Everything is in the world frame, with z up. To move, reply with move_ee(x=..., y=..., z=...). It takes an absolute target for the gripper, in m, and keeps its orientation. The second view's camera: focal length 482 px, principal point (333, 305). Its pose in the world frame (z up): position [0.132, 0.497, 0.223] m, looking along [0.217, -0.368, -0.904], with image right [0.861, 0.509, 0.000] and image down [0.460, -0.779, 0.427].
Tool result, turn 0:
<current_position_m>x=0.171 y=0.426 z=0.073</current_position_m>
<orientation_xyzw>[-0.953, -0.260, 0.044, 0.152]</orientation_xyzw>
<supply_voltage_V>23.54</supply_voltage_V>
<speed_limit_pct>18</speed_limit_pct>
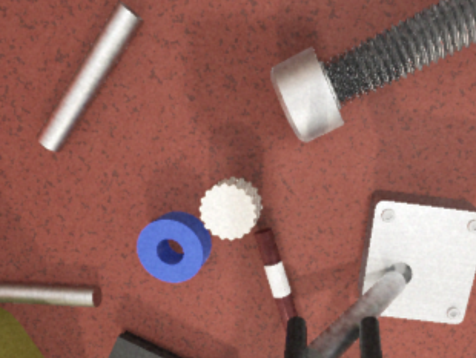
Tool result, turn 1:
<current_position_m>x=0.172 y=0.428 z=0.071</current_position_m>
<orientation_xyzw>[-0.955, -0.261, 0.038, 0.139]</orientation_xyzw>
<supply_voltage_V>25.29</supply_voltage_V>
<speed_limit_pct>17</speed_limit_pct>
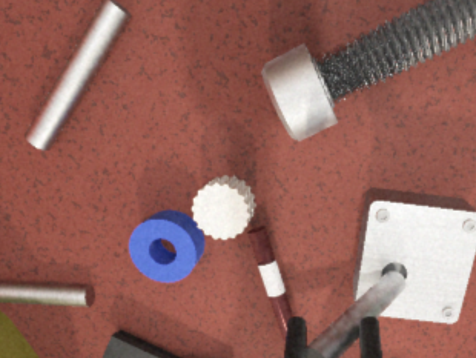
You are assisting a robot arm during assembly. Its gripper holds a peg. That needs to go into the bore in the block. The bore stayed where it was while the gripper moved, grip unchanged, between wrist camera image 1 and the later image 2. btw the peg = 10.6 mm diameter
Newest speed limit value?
17%
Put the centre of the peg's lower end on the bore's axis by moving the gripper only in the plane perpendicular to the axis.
move_ee(x=0.172, y=0.430, z=0.071)
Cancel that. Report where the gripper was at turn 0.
x=0.171 y=0.426 z=0.073
